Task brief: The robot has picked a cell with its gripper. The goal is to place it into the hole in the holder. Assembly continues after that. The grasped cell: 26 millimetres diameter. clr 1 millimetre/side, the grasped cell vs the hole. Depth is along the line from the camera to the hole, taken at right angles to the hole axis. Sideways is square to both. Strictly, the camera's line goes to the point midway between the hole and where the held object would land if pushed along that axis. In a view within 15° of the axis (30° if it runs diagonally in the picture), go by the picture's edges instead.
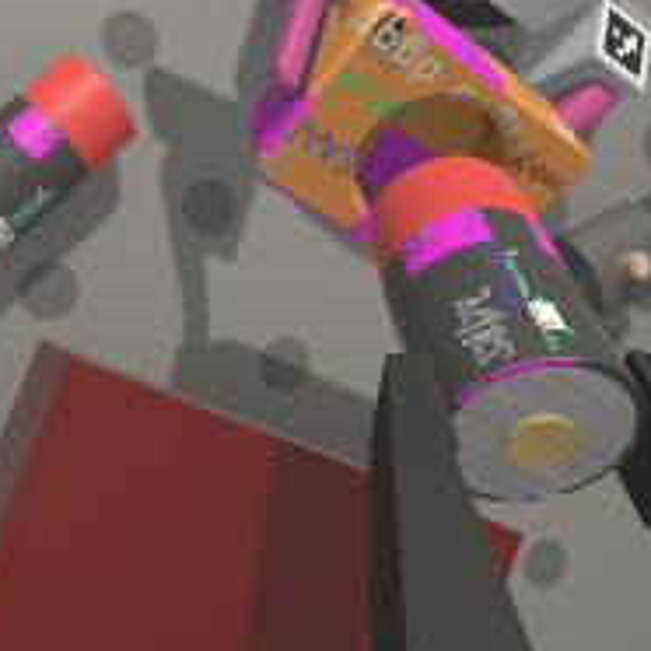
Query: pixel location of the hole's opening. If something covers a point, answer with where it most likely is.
[433, 172]
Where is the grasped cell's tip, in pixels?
[443, 222]
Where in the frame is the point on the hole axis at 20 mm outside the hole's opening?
[461, 229]
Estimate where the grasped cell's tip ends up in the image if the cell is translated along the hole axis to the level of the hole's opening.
[419, 171]
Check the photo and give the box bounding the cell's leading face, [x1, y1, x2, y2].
[367, 155, 520, 283]
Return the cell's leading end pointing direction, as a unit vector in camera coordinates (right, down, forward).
[0.01, -0.61, 0.79]
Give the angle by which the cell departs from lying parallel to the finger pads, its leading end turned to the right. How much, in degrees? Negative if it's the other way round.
0.4
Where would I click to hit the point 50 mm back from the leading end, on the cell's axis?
[537, 437]
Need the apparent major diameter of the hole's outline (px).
155 px
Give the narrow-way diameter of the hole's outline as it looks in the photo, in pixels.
124 px
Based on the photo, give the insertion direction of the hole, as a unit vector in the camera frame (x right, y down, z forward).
[0.00, -0.60, 0.80]
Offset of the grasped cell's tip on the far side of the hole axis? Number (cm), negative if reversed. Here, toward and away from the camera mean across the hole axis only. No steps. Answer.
-0.15
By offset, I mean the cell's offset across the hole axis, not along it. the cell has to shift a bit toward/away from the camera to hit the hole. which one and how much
away, 1.5 mm
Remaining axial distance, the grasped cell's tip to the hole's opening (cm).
1.81 cm
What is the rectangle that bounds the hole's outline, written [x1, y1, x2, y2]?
[359, 103, 509, 234]
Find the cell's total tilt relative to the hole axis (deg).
0.4 degrees
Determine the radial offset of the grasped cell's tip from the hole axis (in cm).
0.26 cm
